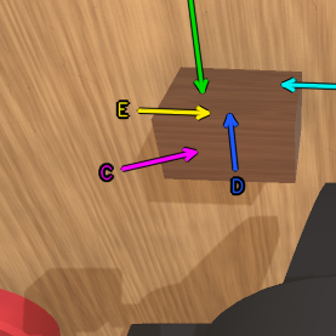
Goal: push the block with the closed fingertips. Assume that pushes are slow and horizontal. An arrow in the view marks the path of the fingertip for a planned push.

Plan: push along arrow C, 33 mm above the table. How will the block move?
It slides along with almost no turn.
